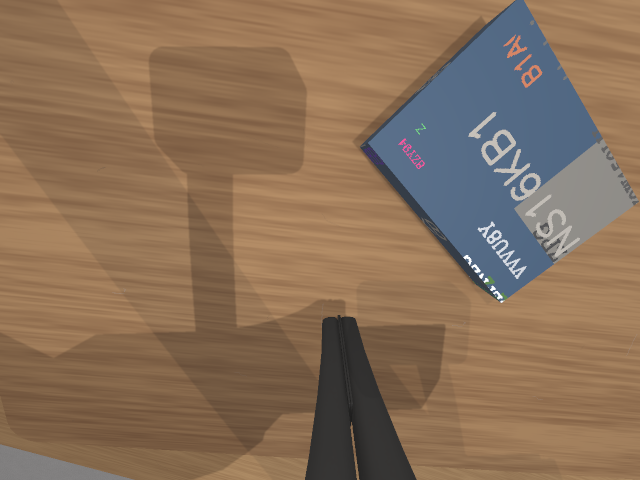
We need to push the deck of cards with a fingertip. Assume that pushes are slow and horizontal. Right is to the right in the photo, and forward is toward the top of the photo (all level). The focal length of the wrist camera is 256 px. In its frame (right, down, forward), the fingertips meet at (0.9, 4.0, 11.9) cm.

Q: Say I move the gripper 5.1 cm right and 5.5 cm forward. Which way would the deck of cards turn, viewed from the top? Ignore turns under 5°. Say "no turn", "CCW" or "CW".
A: no turn
